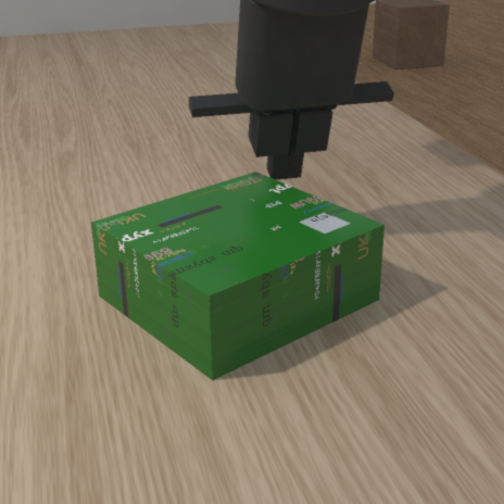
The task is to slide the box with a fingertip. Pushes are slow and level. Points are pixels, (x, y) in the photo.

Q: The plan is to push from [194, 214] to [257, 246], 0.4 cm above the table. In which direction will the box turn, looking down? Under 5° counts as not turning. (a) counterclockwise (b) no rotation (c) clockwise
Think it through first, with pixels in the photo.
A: In the photo, it goes mostly right.
The center of mass is at [237, 261]. Projected to the push's height, it's at [237, 291].
The push's line passes above the center of mass.
Pushing right, above the center of mass, turns it clockwise.
Answer: c
